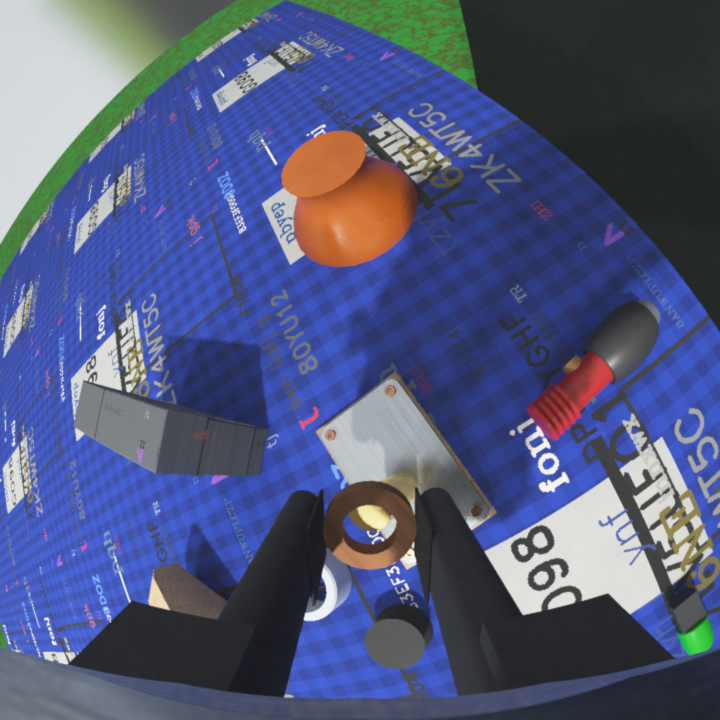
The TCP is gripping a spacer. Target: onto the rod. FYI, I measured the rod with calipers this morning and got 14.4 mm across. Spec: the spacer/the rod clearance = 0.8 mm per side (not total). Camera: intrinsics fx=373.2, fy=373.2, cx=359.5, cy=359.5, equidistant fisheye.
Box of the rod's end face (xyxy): [347, 487, 391, 531]
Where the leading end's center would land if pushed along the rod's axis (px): [374, 517]
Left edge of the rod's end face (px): [347, 508]
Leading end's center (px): [369, 521]
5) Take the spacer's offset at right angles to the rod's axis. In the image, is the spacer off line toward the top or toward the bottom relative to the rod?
Toward the bottom
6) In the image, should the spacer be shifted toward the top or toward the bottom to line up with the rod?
Toward the top
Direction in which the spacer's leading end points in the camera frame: [0.02, 0.00, 1.00]
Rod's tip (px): [369, 509]
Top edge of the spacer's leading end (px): [369, 480]
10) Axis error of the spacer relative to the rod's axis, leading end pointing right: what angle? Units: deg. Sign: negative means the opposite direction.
-16.1
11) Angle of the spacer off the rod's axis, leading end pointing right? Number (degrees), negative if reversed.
-16.1
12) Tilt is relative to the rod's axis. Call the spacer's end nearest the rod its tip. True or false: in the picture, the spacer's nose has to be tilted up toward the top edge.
False
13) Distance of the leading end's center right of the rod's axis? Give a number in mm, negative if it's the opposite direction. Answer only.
1.8
